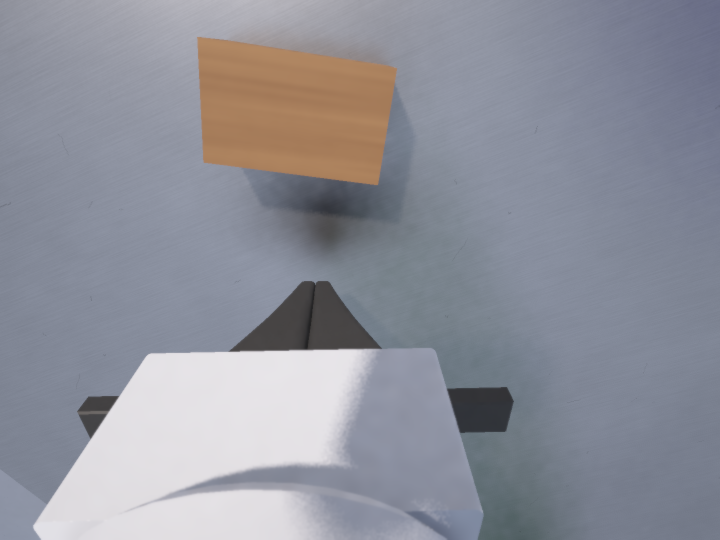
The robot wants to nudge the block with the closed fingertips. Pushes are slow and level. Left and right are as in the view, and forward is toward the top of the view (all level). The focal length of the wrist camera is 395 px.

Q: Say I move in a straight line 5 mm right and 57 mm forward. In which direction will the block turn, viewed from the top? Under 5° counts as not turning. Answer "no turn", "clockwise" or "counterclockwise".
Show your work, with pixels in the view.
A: The push goes from (316, 295) to (321, 148).
In the view, it goes mostly up.
The center of mass is at (300, 111).
The push's line passes right of the center of mass.
Pushing up, right of the center of mass, turns it counterclockwise.
Answer: counterclockwise
